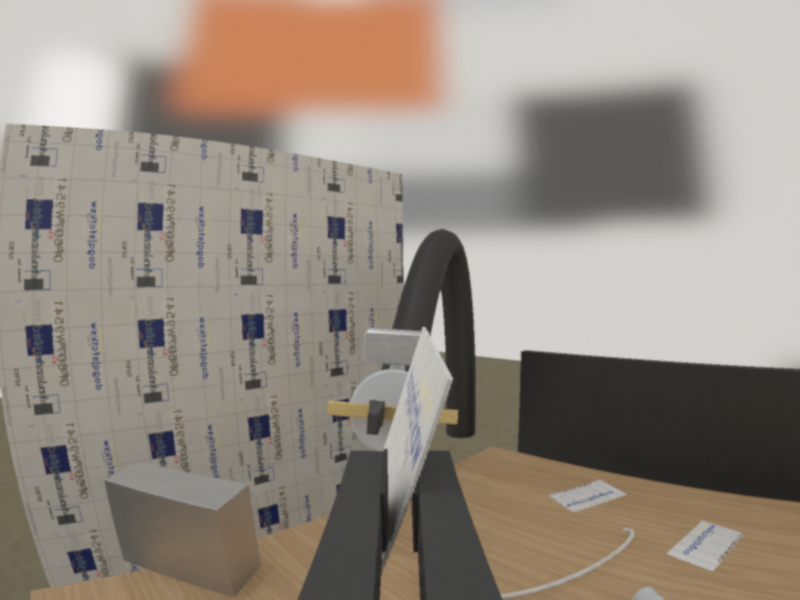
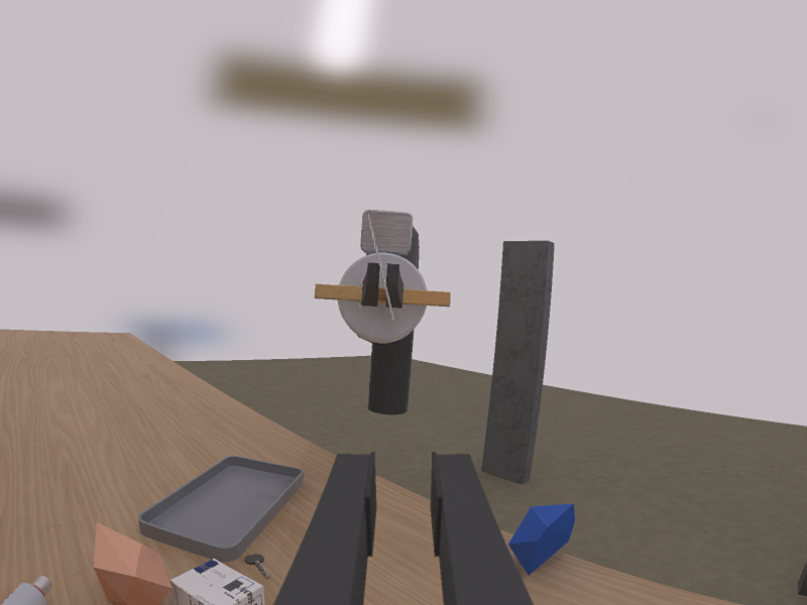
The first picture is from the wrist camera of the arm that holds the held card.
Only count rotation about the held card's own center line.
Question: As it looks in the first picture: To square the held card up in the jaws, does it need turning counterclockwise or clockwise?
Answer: counterclockwise
